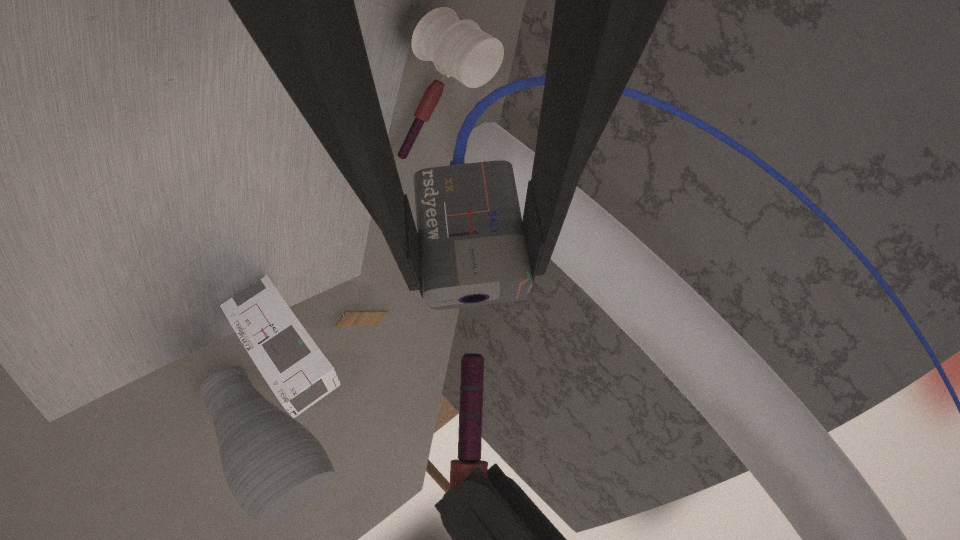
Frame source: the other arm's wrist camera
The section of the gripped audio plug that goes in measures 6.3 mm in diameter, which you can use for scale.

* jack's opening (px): [473, 298]
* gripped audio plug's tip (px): [472, 354]
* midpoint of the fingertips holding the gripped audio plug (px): [465, 484]
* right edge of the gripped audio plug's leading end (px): [480, 354]
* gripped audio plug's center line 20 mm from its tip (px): [470, 426]
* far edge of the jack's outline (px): [474, 302]
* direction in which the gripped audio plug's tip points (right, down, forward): [0.03, -0.97, 0.25]
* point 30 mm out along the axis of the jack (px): [487, 406]
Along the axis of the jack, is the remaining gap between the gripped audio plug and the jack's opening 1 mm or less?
no
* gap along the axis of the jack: 14.8 mm
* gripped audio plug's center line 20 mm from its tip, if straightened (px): [481, 425]
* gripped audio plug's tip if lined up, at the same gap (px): [480, 350]
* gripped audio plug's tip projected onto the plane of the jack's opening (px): [466, 303]
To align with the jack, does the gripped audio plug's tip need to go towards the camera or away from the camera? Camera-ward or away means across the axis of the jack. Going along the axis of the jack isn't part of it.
towards
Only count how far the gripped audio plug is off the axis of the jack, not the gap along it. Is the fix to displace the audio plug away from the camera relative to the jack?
No
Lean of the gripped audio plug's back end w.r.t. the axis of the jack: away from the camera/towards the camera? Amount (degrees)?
5 deg away
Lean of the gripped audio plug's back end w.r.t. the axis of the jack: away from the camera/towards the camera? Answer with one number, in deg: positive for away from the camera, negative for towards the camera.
5
